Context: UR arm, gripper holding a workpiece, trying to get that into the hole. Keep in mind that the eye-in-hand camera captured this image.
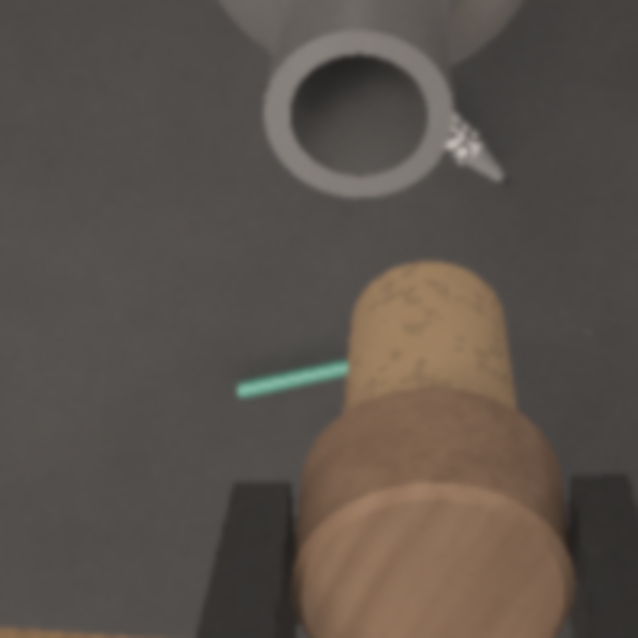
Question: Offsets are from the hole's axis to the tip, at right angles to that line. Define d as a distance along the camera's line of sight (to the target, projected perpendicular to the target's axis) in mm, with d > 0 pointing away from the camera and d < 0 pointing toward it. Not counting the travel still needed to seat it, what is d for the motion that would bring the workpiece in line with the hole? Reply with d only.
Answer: -3
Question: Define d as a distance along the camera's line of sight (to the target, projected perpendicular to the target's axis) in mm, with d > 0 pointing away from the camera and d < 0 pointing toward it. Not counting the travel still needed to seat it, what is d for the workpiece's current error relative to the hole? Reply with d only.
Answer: 3
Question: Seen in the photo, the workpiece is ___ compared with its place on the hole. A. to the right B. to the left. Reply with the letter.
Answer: A
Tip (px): x=428, y=325
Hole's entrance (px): x=359, y=116
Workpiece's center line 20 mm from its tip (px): x=430, y=440
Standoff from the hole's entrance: 44 mm
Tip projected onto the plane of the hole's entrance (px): x=424, y=138
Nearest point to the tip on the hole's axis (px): x=347, y=301
